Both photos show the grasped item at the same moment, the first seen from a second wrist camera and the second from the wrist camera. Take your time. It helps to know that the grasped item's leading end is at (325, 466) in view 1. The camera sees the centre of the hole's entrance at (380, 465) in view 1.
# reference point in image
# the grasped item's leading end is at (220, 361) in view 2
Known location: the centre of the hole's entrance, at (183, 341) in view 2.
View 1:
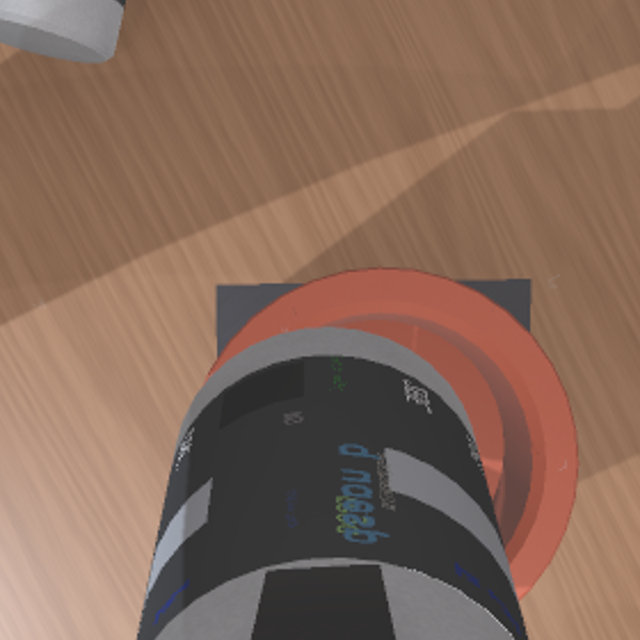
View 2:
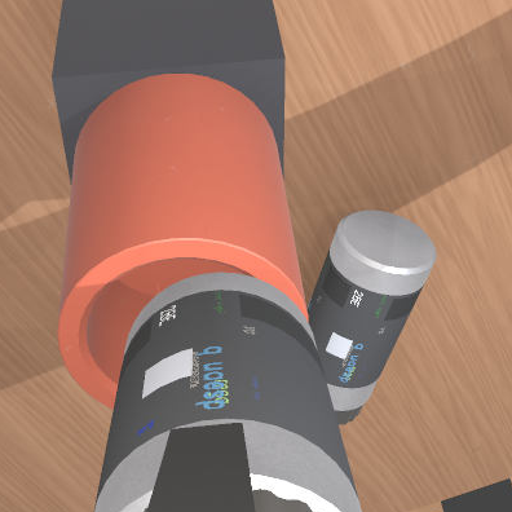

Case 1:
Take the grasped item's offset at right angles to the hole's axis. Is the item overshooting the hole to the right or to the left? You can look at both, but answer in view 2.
right

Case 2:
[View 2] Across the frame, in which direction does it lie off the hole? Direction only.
right

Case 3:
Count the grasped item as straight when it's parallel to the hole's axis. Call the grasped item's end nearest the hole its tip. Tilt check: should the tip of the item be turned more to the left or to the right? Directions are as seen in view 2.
left

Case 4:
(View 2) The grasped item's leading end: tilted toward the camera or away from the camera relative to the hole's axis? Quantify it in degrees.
Away, 20°
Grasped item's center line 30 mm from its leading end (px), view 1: (327, 551)
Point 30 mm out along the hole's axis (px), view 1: (384, 480)
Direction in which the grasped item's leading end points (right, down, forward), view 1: [0.04, -0.45, 0.89]
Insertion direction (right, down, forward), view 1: [0.07, -0.12, 0.99]
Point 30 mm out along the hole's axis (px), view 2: (186, 426)
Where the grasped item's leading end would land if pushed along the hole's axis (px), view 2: (218, 340)
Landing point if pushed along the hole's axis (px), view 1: (325, 463)

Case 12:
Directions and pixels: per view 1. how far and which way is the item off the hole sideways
9.2 mm left

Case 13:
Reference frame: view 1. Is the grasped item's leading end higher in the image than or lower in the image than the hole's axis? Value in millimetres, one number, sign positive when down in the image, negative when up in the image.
-0.3
